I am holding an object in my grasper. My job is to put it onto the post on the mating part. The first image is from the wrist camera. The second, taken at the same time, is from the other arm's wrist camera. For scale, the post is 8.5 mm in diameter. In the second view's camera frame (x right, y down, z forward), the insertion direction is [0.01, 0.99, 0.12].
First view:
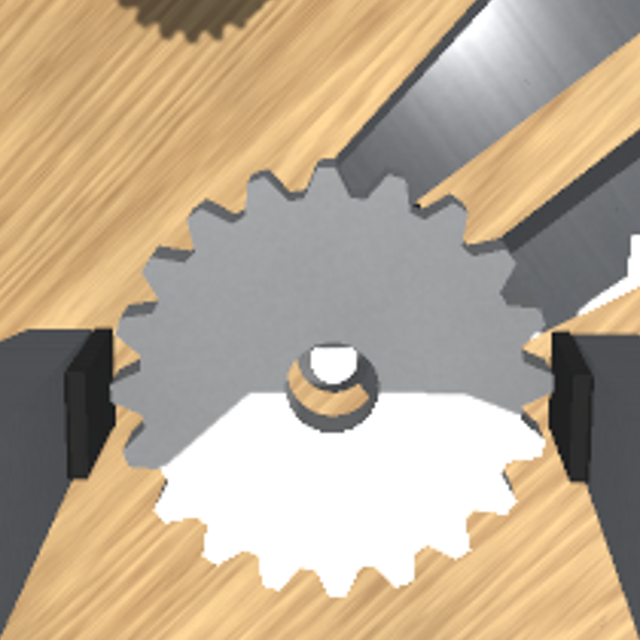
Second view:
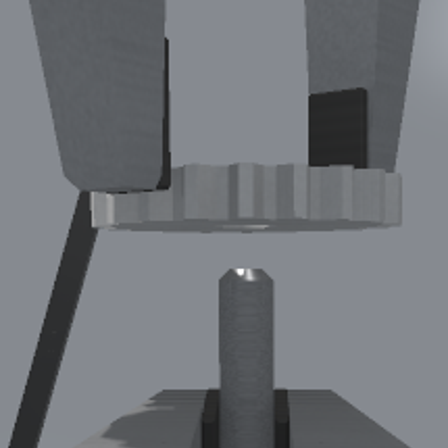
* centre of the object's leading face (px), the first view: (332, 372)
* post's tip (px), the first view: (333, 360)
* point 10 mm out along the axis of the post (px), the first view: (332, 383)
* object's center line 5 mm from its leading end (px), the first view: (332, 383)
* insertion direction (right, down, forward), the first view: [-0.01, -0.25, 0.97]
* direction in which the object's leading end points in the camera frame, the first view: [-0.02, -0.24, 0.97]
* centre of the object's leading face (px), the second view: (247, 226)
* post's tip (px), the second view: (245, 269)
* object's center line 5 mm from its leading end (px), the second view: (246, 193)
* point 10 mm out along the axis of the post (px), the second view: (245, 202)
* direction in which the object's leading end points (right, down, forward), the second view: [0.01, 0.99, 0.13]
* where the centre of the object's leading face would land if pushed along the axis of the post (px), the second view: (247, 269)
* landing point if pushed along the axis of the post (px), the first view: (333, 358)
